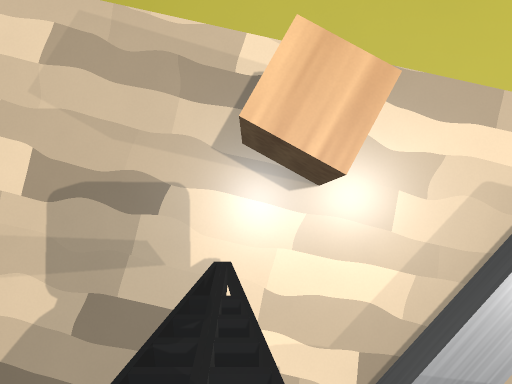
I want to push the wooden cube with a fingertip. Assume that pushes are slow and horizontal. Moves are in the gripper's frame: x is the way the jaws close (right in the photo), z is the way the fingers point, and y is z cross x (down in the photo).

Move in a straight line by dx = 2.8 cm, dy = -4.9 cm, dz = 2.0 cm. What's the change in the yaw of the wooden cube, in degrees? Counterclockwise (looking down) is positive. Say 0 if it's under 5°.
0

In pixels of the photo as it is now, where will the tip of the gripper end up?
(299, 129)

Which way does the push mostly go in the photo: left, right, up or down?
up

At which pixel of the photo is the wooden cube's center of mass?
(309, 112)

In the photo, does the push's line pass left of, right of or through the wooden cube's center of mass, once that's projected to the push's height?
Through it
